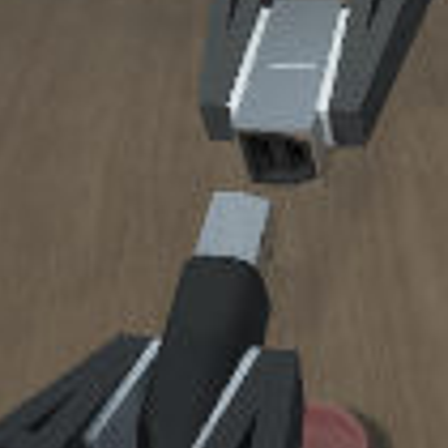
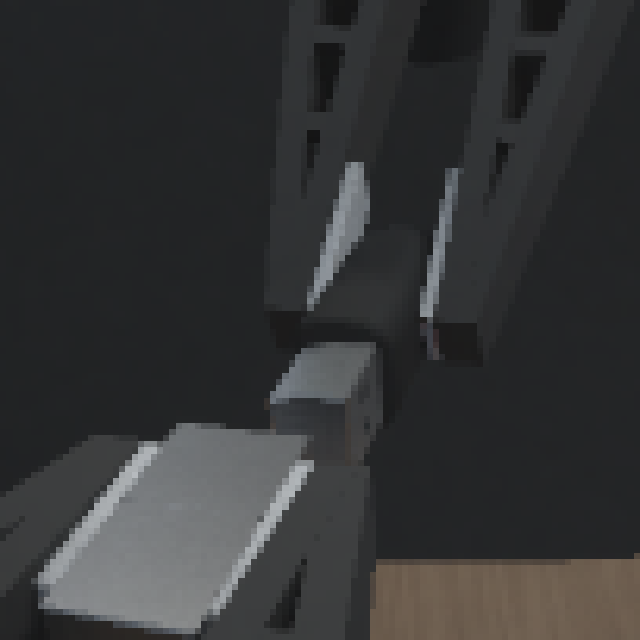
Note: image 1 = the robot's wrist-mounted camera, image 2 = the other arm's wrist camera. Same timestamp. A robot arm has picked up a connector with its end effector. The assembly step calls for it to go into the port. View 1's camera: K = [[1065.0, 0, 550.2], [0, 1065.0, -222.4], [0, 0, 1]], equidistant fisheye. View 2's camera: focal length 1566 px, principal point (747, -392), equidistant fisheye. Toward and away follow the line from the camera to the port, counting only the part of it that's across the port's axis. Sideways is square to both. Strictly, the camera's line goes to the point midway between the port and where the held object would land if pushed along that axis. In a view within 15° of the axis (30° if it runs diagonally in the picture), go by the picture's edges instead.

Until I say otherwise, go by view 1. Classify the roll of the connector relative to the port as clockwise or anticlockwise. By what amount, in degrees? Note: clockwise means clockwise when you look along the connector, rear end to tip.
0.0°

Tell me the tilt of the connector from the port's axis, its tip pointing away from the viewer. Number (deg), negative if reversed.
0.0

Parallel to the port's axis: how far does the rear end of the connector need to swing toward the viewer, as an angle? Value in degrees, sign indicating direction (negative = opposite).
0.0

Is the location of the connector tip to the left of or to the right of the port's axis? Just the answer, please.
left

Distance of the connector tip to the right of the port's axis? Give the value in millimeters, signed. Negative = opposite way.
-2.2

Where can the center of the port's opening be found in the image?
(279, 159)

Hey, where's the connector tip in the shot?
(247, 211)

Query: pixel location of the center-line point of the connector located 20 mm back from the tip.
(215, 335)

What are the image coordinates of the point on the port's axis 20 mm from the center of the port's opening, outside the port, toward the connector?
(250, 273)

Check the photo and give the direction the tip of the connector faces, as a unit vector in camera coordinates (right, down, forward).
[0.00, -0.45, 0.89]

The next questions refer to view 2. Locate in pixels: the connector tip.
(309, 434)

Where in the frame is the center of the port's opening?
(251, 490)

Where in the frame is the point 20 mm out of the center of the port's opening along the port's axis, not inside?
(315, 388)

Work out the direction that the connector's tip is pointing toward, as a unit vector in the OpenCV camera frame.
[-0.01, -0.03, -1.00]

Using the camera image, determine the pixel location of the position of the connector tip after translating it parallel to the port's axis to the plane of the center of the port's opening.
(277, 489)

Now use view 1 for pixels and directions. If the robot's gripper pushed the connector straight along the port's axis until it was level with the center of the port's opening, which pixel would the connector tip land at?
(262, 156)

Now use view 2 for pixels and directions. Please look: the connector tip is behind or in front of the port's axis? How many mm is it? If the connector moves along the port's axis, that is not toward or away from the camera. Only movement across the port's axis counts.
1.5 mm in front

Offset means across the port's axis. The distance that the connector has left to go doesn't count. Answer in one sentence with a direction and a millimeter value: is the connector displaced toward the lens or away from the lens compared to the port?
It is displaced 1.5 mm toward the lens.
